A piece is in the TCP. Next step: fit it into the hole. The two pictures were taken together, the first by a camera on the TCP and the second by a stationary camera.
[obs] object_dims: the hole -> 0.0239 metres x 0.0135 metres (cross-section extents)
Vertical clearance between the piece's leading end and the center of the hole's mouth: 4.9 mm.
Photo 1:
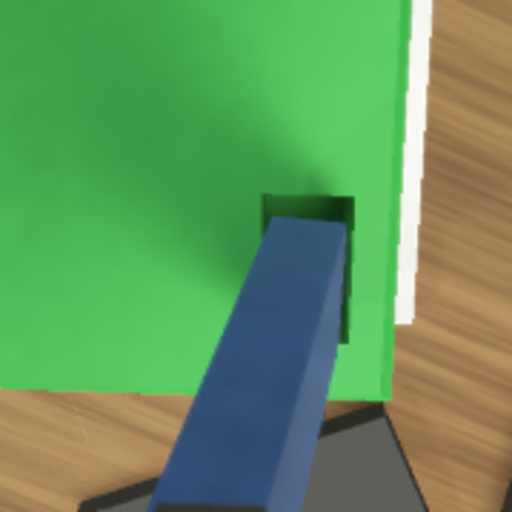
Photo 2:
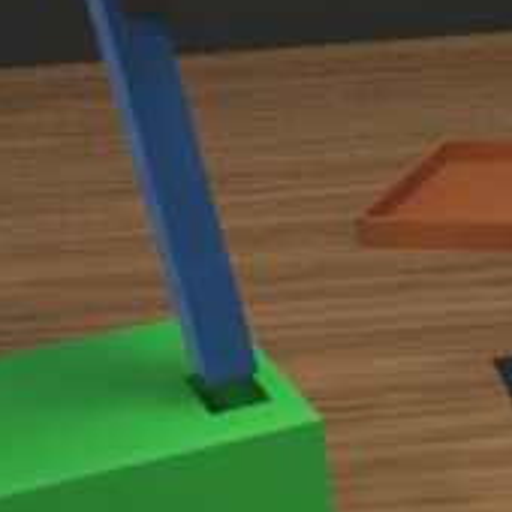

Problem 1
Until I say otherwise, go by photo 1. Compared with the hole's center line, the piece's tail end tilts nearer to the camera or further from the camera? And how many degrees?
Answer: 0°
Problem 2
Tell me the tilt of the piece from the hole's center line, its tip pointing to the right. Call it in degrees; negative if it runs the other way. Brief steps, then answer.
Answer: Tip at (306, 283)
50 mm back along its center line: (246, 469)
If it were straight, that would be at (308, 472)
The difference has a component of 61.3 px to the left
At about 9.18 px/mm, that's 61.3 / 9.18 = 6.7 mm
Its tail end leans asin(6.7 / 50) = 8° that way, so its tip points to the right
=> 8
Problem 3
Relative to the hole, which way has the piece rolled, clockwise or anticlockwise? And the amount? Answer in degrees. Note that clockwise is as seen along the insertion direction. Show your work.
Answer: Across its tip, its midline runs from (278, 280) to (334, 286)
Matched to the hole, that would run from (278, 281) to (334, 285)
So it's rolled about 2° clockwise
=> clockwise, 2°
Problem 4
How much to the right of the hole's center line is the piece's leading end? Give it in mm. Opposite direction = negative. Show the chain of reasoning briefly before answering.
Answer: Tip at (306, 283), hole at (306, 270)
Gap along the axis ≈ 4.9 mm
Pushed straight in, it lands at (306, 270)
Its miss has a component of 0.0 px to the right
Scale that way ≈ 6.78 px/mm
Offset = 0.0 / 6.78 = 0.0 mm
=> 0.0
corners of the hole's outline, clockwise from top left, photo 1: (262, 193), (355, 196), (349, 344), (259, 341)
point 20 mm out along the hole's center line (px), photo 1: (306, 330)
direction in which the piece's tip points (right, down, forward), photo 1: [0.19, -0.35, 0.92]
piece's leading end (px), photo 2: (224, 366)
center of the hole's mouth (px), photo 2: (226, 388)
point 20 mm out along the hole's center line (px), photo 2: (215, 299)
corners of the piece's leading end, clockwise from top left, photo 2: (195, 358), (231, 345), (253, 375), (216, 388)
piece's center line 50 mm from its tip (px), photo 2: (163, 146)
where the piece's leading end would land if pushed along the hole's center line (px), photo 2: (226, 388)
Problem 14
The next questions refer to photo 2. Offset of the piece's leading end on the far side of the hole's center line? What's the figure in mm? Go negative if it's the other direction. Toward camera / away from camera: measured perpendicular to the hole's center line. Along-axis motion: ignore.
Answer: 0.1
